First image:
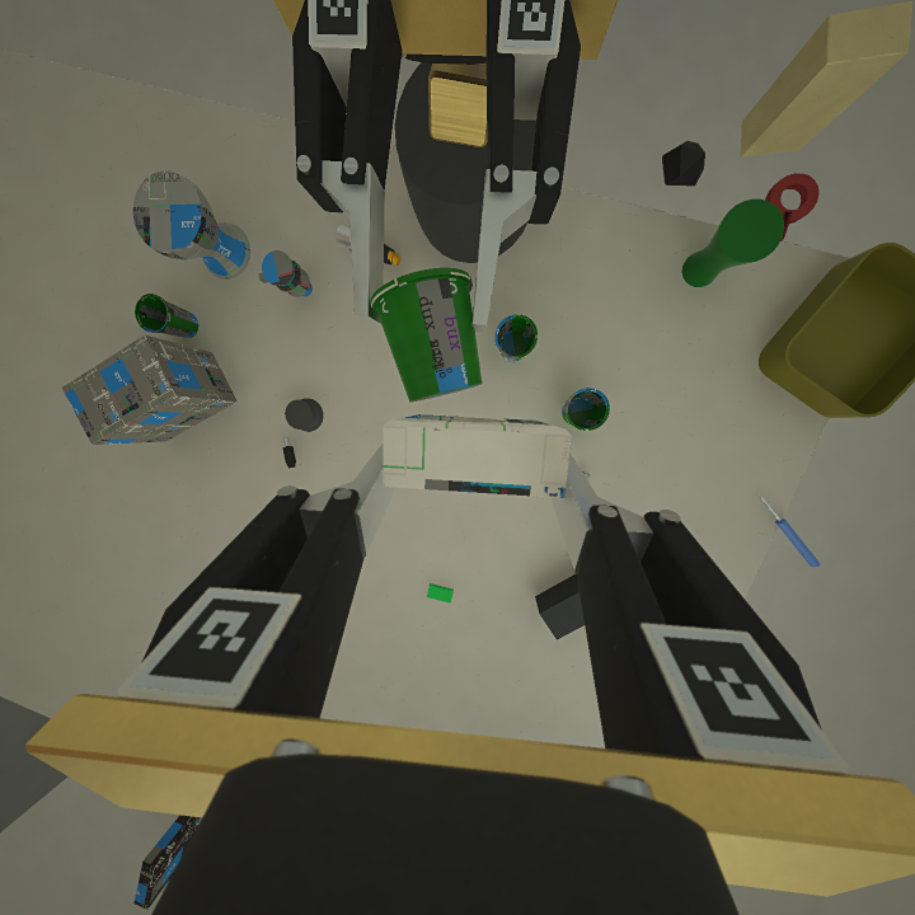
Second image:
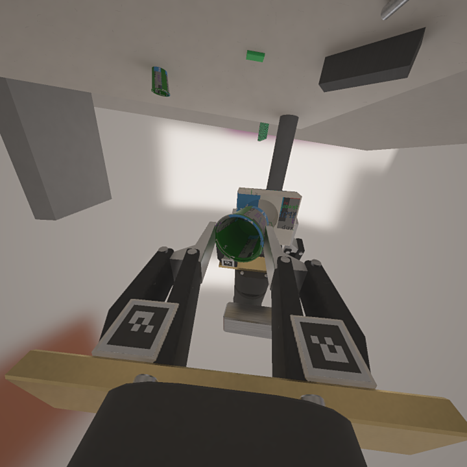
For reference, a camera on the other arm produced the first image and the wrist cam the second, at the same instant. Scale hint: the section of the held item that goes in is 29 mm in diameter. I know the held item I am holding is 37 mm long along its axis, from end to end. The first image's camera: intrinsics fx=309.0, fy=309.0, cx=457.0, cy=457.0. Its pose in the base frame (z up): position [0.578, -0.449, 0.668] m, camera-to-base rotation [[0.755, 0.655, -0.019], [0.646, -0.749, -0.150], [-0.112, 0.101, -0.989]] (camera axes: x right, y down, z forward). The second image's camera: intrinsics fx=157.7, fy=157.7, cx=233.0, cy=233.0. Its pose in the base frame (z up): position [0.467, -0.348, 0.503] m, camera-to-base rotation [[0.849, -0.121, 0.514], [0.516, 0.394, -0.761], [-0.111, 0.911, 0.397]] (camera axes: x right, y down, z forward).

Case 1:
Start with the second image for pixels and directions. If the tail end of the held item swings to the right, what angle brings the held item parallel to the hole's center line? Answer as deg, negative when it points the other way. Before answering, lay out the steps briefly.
Leading end at (252, 221)
30 mm back along its center line: (240, 235)
If it were straight, that would be at (252, 237)
The difference has a component of 11.5 px to the left
At about 1.36 px/mm, that's 11.5 / 1.36 = 8.5 mm
Its tail end leans asin(8.5 / 30) = 16° that way, so its leading end points to the right
Final answer: 16

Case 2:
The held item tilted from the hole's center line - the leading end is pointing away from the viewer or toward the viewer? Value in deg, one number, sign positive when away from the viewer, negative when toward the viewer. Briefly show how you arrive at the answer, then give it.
Leading end at (252, 221)
30 mm back along its center line: (240, 235)
If it were straight, that would be at (252, 237)
The difference has a component of 1.2 px toward the viewer
At about 1.2 px/mm, that's 1.2 / 1.2 = 1.0 mm
Its tail end leans asin(1.0 / 30) = 2° that way, so its leading end points away from the viewer
Final answer: 2

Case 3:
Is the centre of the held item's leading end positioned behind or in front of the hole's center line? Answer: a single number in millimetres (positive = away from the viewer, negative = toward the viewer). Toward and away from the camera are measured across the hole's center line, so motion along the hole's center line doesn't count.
0.0
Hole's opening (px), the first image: (461, 419)
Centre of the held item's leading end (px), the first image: (445, 393)
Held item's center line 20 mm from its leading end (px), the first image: (432, 340)
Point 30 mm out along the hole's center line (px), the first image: (465, 339)
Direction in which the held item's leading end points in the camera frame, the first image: [0.24, 0.96, 0.16]
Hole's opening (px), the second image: (259, 217)
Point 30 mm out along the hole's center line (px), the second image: (260, 231)
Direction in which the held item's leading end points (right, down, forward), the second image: [0.39, -0.41, 0.82]
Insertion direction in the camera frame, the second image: [0.11, -0.45, 0.89]
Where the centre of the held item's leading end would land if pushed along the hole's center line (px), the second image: (252, 217)
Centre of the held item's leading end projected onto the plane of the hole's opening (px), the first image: (444, 418)

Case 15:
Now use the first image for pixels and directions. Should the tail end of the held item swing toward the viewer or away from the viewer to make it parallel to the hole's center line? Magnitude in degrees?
Toward, 1°
